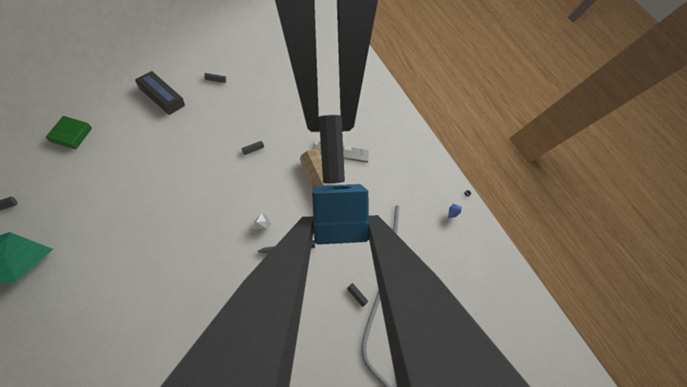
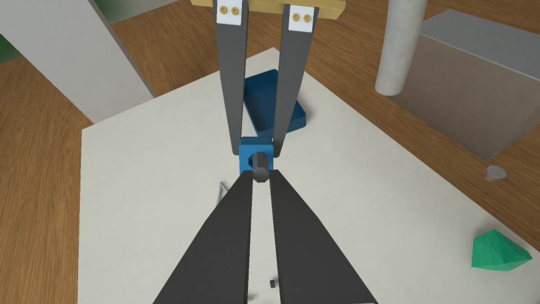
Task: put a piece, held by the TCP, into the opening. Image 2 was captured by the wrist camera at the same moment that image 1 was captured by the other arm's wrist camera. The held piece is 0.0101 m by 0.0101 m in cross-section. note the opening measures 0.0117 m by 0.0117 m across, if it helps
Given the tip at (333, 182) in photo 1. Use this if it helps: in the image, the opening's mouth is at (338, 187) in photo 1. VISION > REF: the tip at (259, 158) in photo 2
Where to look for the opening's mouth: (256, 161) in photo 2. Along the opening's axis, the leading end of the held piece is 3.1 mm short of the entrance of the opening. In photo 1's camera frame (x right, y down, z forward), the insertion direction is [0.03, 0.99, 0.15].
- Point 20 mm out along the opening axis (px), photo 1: (337, 145)
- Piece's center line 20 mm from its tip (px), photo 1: (331, 138)
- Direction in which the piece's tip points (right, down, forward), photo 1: [0.05, 0.99, 0.15]
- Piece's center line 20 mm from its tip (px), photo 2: (260, 168)
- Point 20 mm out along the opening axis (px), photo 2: (256, 172)
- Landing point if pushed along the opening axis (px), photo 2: (259, 156)
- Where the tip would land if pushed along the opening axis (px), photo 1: (334, 188)
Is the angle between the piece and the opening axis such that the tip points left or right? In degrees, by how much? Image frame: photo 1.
1° right
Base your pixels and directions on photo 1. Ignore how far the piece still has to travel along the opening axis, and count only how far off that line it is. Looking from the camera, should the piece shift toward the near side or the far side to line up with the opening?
Far side
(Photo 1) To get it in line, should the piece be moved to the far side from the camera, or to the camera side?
To the far side from the camera, 4 mm.
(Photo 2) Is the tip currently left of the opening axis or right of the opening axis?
Right
